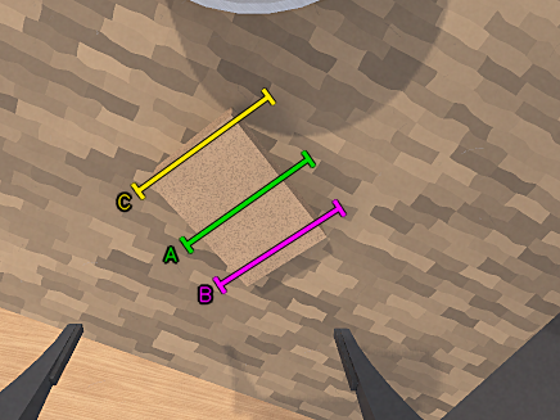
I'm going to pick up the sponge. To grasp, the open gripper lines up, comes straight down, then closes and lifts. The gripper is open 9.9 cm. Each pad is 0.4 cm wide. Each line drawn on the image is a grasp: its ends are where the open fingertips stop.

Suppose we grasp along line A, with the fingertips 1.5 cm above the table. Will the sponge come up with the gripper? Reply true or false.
true
